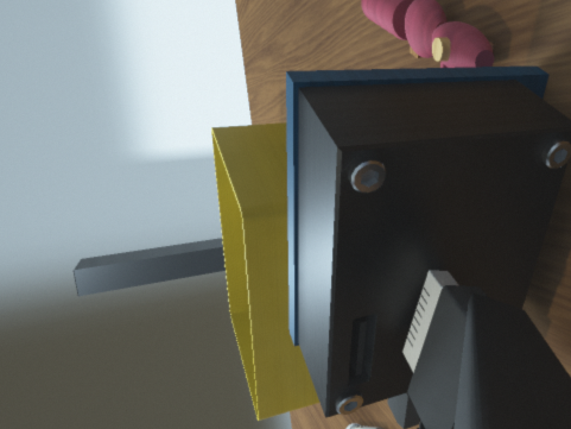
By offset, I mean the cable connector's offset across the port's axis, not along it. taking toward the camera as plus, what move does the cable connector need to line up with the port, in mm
-4 mm

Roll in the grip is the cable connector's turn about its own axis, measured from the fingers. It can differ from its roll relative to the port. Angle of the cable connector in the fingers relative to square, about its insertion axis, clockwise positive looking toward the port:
-3°

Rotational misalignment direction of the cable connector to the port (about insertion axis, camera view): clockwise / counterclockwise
clockwise

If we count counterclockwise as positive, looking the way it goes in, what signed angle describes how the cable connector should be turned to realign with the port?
13°

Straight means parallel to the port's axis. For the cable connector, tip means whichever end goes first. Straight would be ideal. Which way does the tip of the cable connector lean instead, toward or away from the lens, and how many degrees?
Away from the lens, 11°

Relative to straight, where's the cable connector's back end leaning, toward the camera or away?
It's leaning toward the camera.

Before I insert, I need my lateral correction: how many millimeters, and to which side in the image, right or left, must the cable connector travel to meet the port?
17 mm, left

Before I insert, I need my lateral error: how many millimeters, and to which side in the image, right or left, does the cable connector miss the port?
17 mm, right
